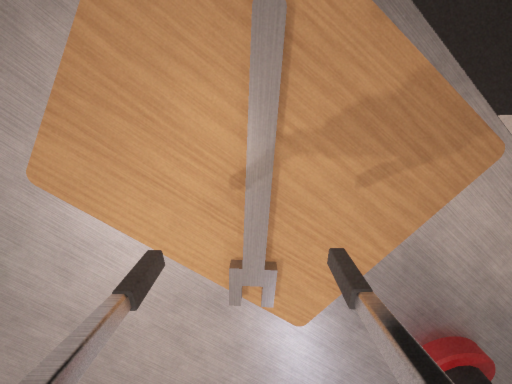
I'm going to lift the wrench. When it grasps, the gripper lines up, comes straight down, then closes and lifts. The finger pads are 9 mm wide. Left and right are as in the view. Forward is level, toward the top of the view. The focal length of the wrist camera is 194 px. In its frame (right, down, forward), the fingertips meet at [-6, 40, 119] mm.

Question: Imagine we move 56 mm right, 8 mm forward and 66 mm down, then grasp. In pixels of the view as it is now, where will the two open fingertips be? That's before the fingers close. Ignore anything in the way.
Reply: [256, 203] and [365, 201]

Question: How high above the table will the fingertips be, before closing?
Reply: 7 mm

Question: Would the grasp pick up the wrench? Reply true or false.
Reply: false

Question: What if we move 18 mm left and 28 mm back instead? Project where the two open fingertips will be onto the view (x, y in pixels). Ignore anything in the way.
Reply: [144, 291] and [295, 290]

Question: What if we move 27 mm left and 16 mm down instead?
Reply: [135, 242] and [280, 240]
